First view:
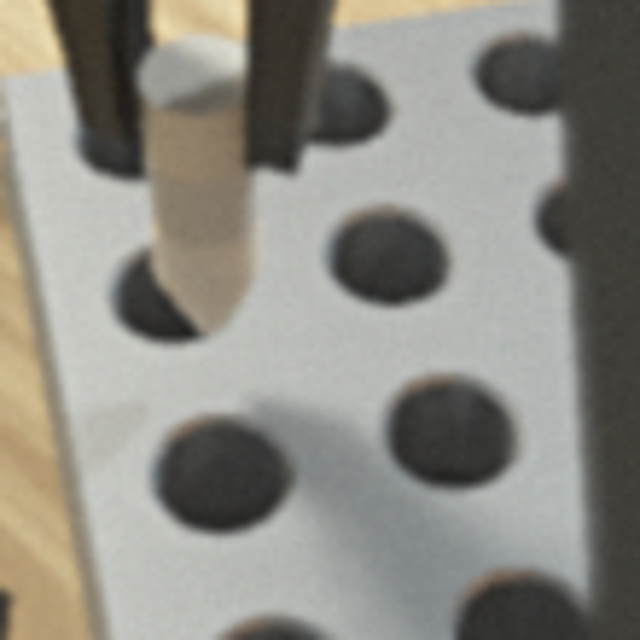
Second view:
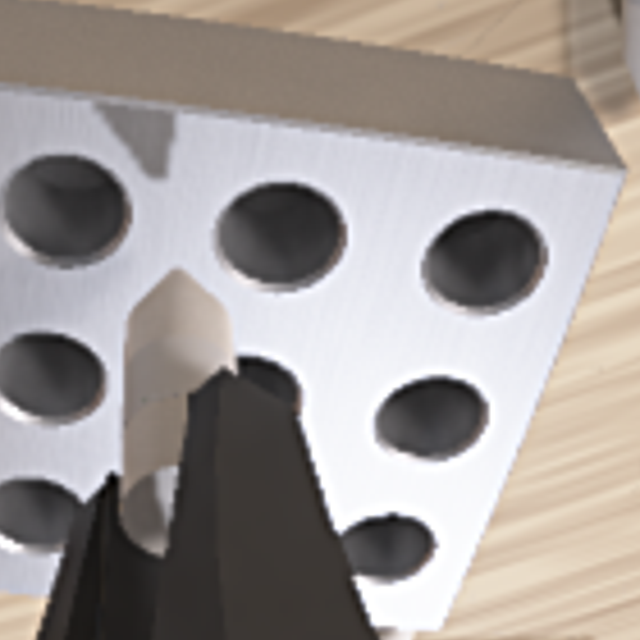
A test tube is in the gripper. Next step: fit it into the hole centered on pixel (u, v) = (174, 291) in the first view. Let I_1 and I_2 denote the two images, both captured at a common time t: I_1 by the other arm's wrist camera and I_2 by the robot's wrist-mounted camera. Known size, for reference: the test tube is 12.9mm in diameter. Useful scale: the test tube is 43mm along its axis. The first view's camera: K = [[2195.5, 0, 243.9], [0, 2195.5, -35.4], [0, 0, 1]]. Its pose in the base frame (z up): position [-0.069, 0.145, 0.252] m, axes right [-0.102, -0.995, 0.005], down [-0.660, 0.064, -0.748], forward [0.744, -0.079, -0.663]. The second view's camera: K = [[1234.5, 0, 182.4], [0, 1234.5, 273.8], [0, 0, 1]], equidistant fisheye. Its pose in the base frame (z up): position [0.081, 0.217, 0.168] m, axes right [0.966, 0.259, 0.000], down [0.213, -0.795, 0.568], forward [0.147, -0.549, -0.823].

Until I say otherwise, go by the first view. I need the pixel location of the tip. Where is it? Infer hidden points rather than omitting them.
(212, 324)
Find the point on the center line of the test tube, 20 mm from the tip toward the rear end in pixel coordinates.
(205, 214)
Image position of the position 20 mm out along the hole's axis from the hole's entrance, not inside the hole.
(172, 187)
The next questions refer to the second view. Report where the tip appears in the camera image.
(177, 278)
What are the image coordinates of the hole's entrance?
(280, 238)
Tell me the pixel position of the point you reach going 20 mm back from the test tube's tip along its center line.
(180, 374)
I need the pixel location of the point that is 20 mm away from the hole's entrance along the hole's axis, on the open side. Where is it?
(290, 329)
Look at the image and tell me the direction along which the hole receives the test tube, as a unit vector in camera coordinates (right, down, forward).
[0.00, -0.57, 0.82]
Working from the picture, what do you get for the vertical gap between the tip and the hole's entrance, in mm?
8.9
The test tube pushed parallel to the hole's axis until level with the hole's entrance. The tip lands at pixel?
(177, 239)
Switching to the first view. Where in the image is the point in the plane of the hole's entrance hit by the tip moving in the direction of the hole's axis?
(212, 369)
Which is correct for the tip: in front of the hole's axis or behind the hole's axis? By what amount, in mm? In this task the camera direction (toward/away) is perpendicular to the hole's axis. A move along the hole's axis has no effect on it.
12.9 mm in front
